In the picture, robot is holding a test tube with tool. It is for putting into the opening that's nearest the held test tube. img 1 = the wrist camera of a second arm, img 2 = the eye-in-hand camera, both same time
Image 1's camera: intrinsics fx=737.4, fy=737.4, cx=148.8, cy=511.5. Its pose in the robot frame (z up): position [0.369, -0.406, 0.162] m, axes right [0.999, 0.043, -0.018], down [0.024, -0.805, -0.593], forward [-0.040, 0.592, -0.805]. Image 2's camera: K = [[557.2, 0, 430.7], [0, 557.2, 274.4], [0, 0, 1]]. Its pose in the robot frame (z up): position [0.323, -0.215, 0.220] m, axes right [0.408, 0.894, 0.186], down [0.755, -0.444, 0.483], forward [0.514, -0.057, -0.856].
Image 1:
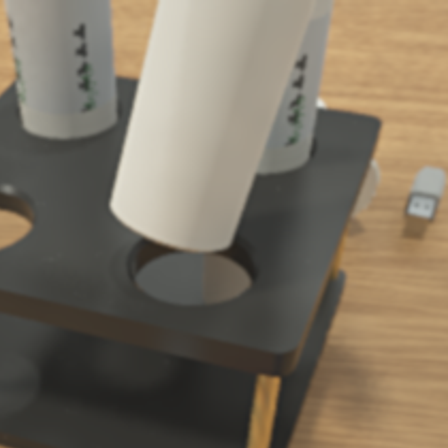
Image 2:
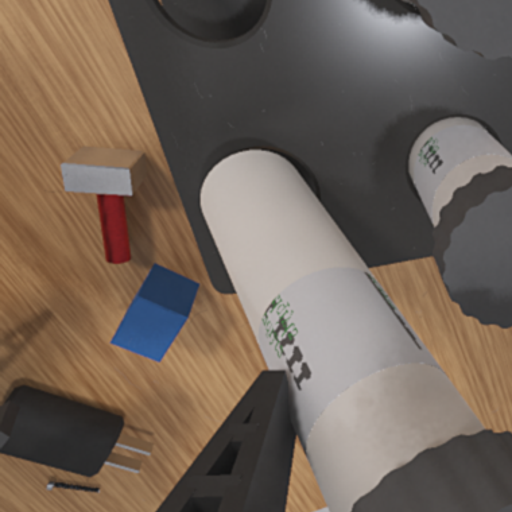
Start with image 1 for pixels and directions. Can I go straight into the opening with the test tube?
No. Tilt the test tube's rear end 16 degrees left and 13 degrees towards the camera, pivoting on its leading end. Move the test tube 0.0053 m right. Then push it straight in.
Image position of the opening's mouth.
x=193, y=262
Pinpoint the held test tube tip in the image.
x=170, y=225
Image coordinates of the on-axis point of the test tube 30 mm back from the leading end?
x=214, y=76
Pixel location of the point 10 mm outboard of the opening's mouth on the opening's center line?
x=194, y=223
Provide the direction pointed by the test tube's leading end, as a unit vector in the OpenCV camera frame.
[-0.27, 0.72, 0.64]
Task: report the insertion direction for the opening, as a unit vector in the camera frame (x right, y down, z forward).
[0.02, 0.59, 0.81]
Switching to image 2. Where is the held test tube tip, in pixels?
x=252, y=195
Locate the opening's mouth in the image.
x=267, y=197
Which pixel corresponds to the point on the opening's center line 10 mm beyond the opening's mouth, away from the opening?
x=264, y=210
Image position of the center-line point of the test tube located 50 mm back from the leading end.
x=314, y=303
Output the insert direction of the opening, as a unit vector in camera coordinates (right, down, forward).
[-0.19, -0.48, 0.86]
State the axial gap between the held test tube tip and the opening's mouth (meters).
0.0097 m
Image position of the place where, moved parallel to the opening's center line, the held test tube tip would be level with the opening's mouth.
x=255, y=183
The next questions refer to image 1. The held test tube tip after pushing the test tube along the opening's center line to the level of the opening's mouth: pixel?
x=170, y=263
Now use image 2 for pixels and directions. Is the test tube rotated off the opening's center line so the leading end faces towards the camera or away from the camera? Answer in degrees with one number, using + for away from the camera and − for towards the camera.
-3
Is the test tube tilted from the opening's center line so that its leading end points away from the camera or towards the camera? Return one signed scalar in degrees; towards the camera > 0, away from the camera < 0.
3
